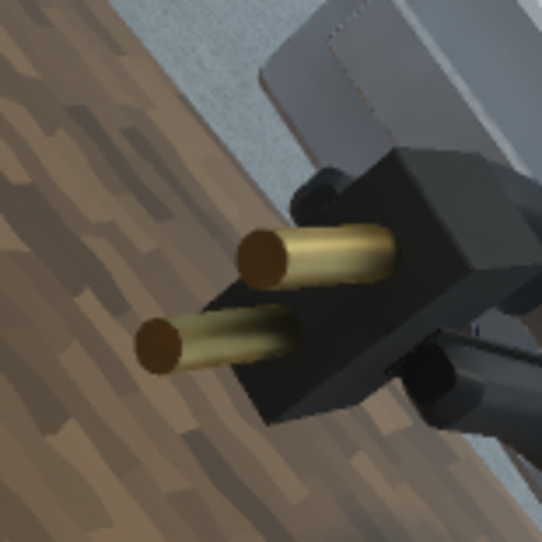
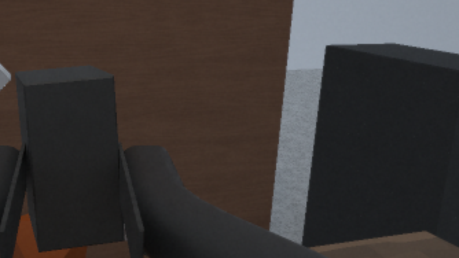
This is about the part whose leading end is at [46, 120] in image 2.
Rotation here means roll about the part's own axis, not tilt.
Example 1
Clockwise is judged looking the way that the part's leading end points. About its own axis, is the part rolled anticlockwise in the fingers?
yes
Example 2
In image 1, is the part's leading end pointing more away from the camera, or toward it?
toward
